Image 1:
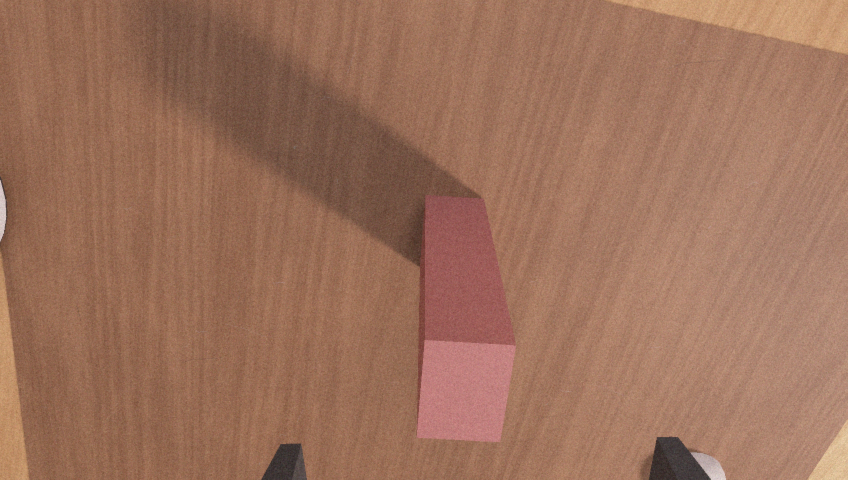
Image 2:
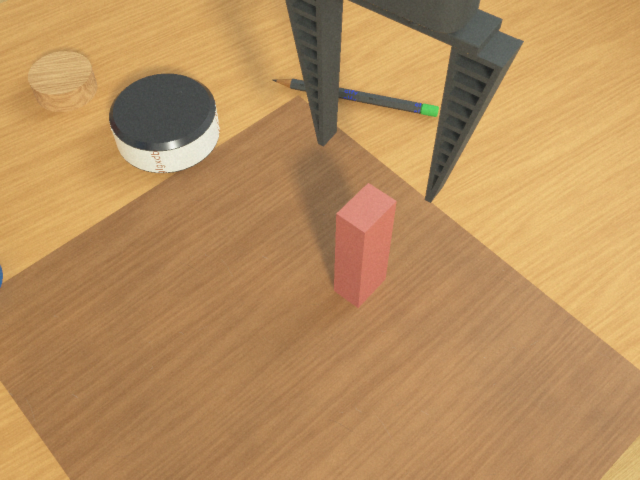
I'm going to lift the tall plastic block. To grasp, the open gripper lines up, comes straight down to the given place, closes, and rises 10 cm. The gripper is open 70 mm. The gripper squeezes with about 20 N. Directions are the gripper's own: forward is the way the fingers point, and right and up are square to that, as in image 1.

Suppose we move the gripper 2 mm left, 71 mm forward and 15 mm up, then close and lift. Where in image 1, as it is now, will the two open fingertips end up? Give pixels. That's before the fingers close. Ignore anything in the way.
[335, 245] and [572, 239]

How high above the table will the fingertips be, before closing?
55 mm

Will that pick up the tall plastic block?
No.
